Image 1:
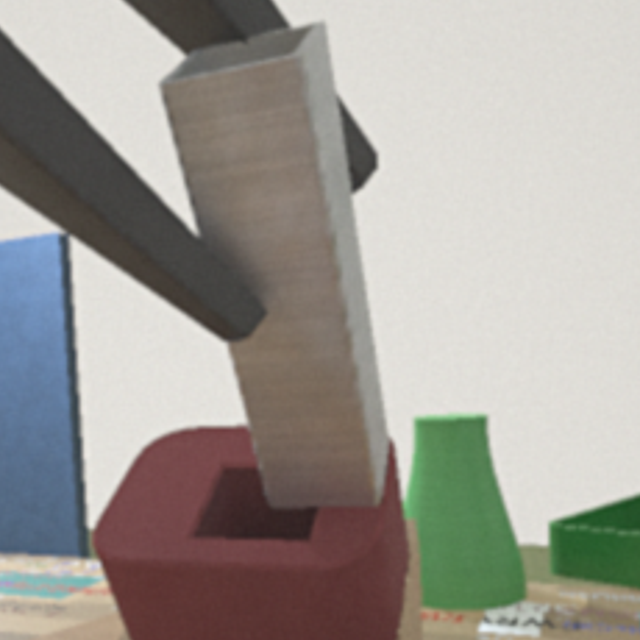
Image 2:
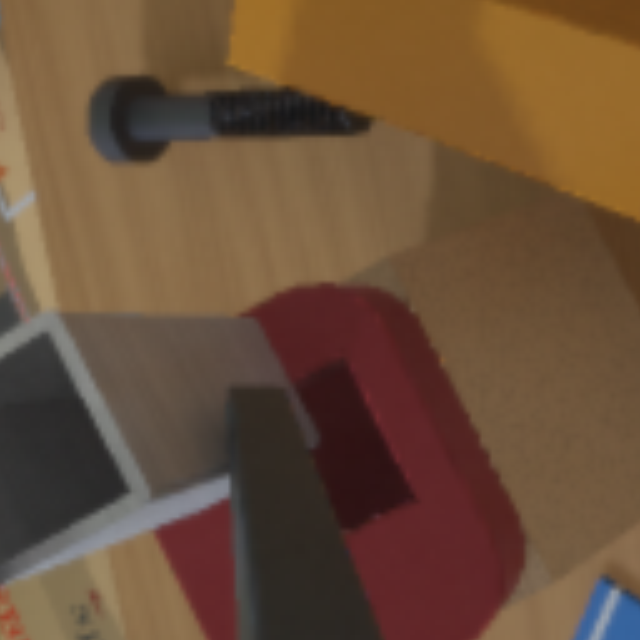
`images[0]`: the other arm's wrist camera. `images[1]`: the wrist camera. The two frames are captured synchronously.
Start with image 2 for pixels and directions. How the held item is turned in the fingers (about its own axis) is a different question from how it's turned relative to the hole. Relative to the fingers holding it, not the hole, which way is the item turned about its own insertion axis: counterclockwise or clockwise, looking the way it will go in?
Counterclockwise
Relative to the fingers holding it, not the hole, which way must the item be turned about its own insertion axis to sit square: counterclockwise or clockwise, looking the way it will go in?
Clockwise
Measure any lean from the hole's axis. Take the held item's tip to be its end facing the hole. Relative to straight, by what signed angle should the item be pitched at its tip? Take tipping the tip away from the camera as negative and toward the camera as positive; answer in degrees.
+3°
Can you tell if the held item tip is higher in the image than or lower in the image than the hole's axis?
higher
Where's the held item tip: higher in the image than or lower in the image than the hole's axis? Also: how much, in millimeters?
9.8 mm higher
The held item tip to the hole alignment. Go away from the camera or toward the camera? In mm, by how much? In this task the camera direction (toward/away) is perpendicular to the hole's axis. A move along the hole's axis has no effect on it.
9.3 mm toward
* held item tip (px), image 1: [330, 470]
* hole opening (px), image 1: [262, 498]
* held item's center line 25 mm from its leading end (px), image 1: [306, 355]
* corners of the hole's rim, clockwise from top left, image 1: [223, 464], [330, 462], [308, 538], [191, 535]
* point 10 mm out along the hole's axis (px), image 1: [251, 453]
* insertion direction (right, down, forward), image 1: [0.23, 0.83, 0.50]
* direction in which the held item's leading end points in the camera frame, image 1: [0.25, 0.81, 0.53]
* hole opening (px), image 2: [310, 462]
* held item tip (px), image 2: [225, 413]
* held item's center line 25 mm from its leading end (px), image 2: [171, 423]
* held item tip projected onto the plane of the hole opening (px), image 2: [226, 412]
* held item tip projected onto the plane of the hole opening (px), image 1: [330, 473]
